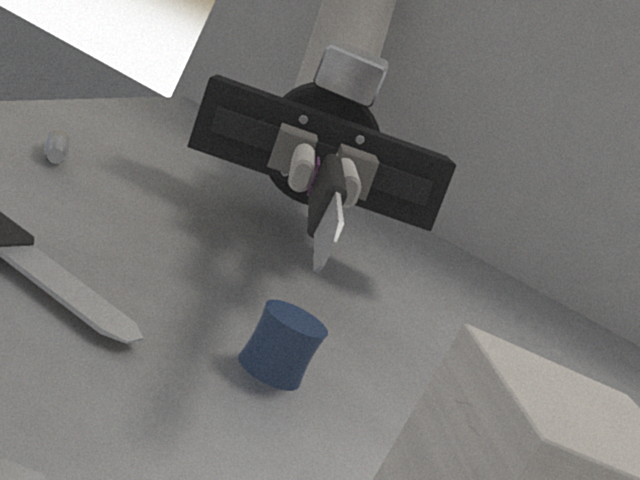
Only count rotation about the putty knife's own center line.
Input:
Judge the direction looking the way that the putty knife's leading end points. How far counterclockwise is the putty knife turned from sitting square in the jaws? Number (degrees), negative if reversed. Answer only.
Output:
+7
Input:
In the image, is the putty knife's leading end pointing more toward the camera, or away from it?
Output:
toward
